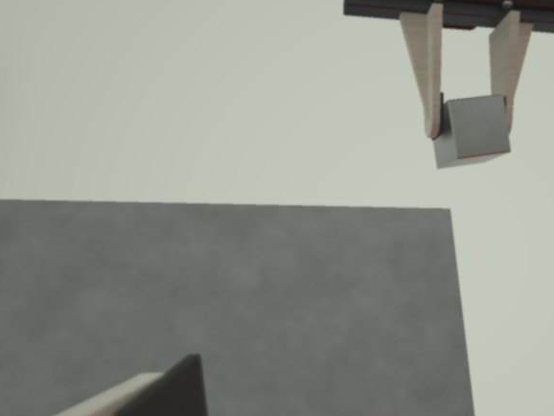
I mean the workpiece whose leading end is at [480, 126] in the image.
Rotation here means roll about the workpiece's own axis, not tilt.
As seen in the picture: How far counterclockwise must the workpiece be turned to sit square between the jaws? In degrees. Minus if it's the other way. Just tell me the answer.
-9
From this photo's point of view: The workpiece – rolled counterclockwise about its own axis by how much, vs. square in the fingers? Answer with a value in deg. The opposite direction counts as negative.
9
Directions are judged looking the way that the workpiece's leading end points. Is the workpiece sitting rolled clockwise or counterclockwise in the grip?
Clockwise
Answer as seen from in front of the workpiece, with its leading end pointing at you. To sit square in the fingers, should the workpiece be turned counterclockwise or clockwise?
Clockwise
